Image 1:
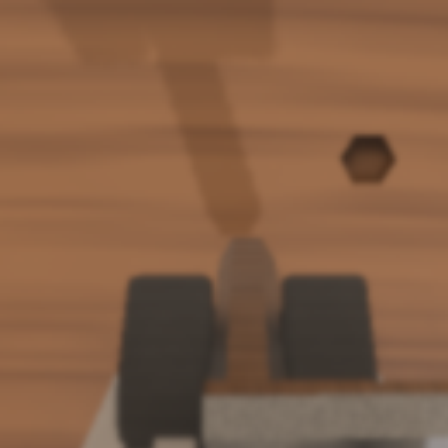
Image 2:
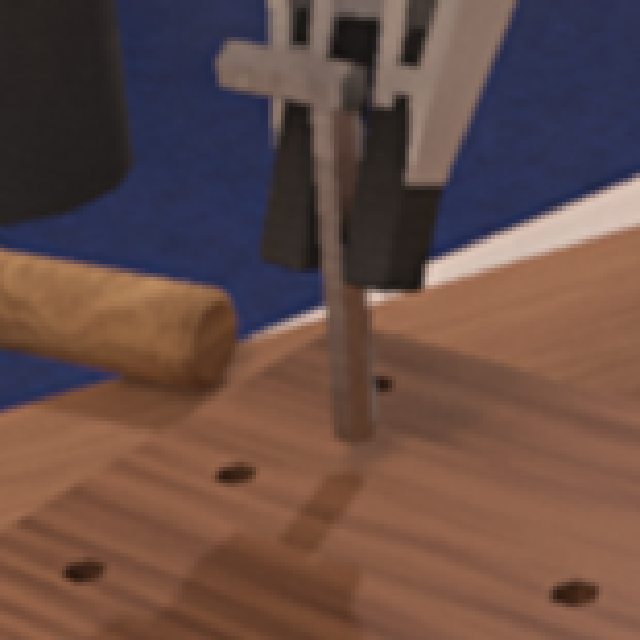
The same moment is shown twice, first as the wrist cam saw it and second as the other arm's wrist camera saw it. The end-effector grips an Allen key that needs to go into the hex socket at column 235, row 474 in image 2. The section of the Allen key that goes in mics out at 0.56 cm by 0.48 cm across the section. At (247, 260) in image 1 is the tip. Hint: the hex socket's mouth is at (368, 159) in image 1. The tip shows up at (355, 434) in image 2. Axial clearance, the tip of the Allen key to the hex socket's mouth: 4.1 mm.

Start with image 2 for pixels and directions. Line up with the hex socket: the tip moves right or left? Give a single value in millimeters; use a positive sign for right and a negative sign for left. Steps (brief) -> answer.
Tip at (355, 434), hex socket at (235, 474)
Gap along the axis ≈ 4.1 mm
Pushed straight in, it lands at (358, 464)
Its miss has a component of 122.9 px right
Scale that way ≈ 8.09 px/mm
Offset = 122.9 / 8.09 = 15.2 mm
So: -15.2
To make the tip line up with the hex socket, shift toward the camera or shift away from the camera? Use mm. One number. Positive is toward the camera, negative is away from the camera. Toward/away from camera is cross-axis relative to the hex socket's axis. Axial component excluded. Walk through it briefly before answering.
Tip at (355, 434), hex socket at (235, 474)
Gap along the axis ≈ 4.1 mm
Pushed straight in, it lands at (358, 464)
Its miss has a component of 5.1 px toward the camera
Scale that way ≈ 3.96 px/mm
Offset = 5.1 / 3.96 = 1.3 mm
So: -1.3
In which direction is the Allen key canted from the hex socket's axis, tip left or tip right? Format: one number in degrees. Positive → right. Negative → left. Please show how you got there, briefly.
Tip at (355, 434)
30 mm back along its center line: (341, 198)
If it were straight, that would be at (337, 197)
The difference has a component of 3.3 px right
At about 8.87 px/mm, that's 3.3 / 8.87 = 0.4 mm
Its back end leans asin(0.4 / 30) = 1° that way, so its tip points left
So: -1
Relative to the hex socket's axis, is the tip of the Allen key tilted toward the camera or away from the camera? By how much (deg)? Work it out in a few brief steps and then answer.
If it were straight, the Allen key would be seen about 62° from end-on
It's seen about 61° from end-on
Its back end leans 62 - 61 = 1° toward the camera, so its tip points away from the camera
So: Away, 1°
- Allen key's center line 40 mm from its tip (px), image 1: (247, 407)
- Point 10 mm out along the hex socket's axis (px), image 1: (380, 177)
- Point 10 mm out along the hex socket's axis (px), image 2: (227, 401)
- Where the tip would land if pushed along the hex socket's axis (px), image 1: (246, 250)
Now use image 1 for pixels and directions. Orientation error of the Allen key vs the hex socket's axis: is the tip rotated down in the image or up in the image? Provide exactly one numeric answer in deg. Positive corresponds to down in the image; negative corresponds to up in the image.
0
